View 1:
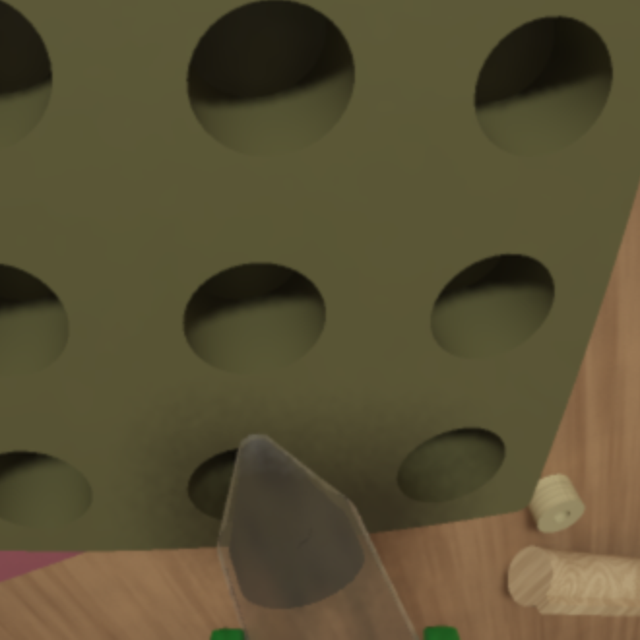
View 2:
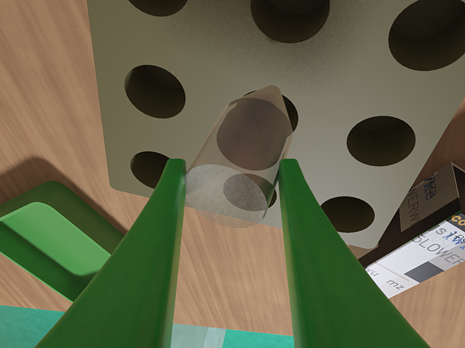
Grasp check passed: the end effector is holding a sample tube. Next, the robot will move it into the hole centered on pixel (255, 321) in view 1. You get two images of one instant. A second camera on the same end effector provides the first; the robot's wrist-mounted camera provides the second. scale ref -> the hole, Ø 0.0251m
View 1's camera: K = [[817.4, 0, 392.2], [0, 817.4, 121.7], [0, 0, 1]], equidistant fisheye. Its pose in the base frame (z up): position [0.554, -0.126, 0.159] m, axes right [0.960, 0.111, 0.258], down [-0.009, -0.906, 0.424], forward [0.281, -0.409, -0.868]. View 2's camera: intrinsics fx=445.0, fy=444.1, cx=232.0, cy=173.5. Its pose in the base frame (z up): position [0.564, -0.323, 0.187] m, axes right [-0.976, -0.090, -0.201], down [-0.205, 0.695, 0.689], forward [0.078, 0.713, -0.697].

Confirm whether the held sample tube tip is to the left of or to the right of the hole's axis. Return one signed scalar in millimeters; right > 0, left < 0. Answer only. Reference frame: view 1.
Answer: -4
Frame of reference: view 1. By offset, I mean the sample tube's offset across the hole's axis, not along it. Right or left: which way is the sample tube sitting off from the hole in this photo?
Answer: left
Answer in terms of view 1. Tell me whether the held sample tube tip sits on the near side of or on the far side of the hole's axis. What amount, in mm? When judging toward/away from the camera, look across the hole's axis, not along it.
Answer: Far side, 19 mm
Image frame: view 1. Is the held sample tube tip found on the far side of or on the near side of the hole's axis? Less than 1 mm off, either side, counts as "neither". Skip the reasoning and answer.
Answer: Far side
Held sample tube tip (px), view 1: (255, 445)
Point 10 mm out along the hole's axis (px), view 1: (262, 359)
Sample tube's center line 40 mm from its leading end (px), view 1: (326, 632)
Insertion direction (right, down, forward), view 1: [-0.26, -0.42, 0.87]
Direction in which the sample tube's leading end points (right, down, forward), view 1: [-0.37, -0.41, 0.83]
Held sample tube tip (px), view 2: (272, 92)
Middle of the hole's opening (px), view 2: (265, 117)
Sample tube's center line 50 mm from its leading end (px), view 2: (224, 195)
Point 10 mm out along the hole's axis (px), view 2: (261, 133)
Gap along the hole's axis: 11 mm
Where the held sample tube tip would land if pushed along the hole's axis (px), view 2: (276, 74)
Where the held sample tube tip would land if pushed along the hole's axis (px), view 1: (247, 401)
